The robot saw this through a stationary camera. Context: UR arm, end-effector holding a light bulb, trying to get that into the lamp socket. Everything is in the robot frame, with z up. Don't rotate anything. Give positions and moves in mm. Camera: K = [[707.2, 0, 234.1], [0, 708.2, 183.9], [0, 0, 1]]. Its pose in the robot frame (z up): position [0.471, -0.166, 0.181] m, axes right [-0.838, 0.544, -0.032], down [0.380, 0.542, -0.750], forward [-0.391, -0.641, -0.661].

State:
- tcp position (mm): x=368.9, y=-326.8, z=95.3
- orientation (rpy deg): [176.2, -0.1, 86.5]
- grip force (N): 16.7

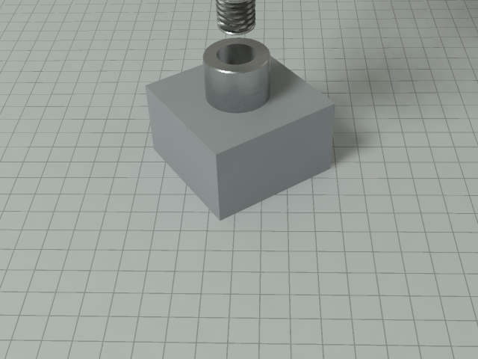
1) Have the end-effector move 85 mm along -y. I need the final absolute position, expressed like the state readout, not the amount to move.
x=368.9, y=-411.8, z=95.3
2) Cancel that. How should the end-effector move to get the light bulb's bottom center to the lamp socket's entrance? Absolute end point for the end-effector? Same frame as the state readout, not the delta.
x=369.6, y=-326.1, z=85.9
